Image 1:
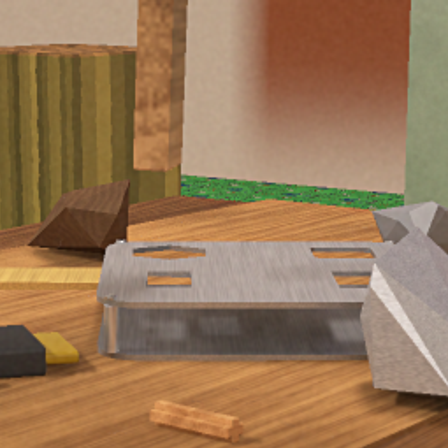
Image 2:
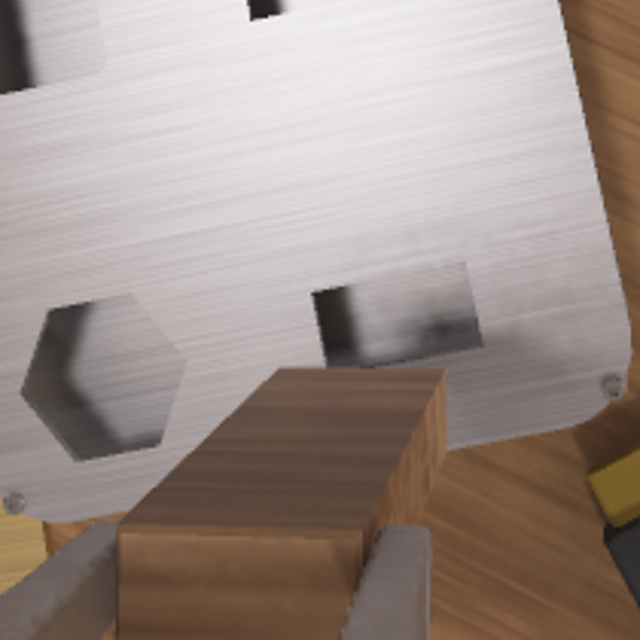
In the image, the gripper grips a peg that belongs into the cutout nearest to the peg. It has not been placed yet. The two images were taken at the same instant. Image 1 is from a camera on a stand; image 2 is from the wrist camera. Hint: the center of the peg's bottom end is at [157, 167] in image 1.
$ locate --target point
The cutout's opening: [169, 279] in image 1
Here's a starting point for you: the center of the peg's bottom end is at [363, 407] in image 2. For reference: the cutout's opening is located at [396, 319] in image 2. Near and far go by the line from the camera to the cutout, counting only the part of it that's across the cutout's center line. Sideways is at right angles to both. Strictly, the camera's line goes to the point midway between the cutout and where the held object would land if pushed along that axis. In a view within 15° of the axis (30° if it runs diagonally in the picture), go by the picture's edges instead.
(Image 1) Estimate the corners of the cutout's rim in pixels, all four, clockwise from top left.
[147, 271], [190, 271], [191, 287], [146, 287]
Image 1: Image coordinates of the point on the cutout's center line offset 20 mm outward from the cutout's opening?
[169, 224]
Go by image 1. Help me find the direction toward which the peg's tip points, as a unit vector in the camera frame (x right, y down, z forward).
[-0.05, 0.97, 0.25]
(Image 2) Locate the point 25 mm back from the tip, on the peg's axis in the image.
[329, 456]
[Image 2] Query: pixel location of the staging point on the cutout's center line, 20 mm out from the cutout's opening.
[380, 347]
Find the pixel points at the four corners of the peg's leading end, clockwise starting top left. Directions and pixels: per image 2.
[285, 370], [441, 372], [442, 444], [285, 441]
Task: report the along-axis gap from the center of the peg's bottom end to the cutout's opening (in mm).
41
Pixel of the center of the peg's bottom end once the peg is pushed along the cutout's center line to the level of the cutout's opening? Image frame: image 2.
[399, 340]
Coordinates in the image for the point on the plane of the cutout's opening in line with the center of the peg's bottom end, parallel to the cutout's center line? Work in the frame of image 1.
[158, 279]
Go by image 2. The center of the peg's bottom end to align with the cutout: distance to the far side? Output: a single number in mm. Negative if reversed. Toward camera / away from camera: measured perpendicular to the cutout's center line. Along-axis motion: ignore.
-3
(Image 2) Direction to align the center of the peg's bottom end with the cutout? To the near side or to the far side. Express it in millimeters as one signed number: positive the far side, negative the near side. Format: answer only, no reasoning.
-3
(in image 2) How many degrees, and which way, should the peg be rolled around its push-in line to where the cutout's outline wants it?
11° counterclockwise.
